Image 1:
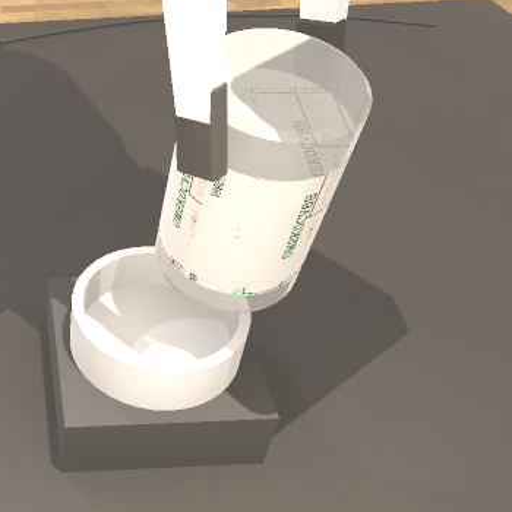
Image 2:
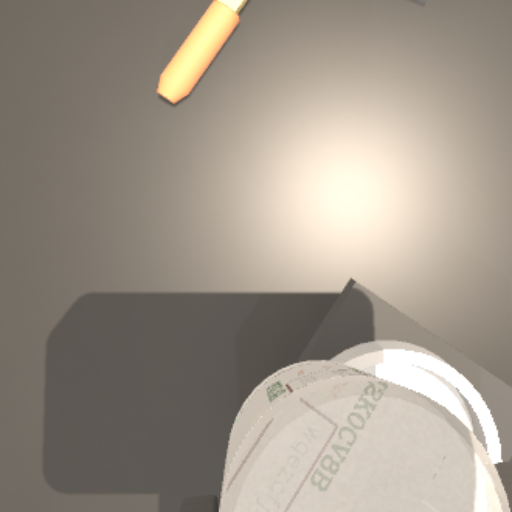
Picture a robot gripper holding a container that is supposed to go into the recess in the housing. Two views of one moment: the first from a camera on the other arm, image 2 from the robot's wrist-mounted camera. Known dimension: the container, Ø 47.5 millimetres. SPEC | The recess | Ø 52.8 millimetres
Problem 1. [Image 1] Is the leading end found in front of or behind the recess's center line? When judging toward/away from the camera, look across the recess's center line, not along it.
behind

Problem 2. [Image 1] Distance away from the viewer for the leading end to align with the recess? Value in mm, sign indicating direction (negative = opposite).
-15.1

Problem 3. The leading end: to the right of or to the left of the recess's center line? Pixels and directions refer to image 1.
right

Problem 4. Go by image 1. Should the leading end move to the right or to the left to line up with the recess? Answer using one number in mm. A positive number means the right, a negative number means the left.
-17.8

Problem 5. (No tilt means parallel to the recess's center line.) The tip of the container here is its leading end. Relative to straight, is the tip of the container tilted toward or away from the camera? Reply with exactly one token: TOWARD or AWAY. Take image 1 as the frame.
AWAY

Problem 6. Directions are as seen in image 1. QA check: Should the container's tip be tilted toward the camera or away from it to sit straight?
The tip should be tilted 8.5° toward the camera.

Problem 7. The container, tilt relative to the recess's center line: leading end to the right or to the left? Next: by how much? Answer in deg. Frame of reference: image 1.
2.2° left

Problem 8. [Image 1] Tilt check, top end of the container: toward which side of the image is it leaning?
Right
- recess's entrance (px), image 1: x=160, y=304
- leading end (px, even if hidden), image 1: x=224, y=258
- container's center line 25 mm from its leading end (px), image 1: x=240, y=207
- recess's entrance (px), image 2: x=396, y=459
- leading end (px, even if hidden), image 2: x=317, y=454
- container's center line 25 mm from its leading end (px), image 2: x=329, y=474
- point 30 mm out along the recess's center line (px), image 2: x=413, y=501
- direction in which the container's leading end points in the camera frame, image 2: [-0.11, 0.28, 0.95]
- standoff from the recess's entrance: 12.4 mm
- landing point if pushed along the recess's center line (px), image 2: x=316, y=439
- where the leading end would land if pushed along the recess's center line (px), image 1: x=218, y=285

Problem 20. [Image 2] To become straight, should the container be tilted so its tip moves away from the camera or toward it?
It should be tilted so its tip moves toward the camera.

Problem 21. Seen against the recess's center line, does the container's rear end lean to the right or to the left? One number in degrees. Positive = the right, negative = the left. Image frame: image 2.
7.0

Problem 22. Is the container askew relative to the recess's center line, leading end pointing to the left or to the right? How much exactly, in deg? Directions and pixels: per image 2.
7.0° left
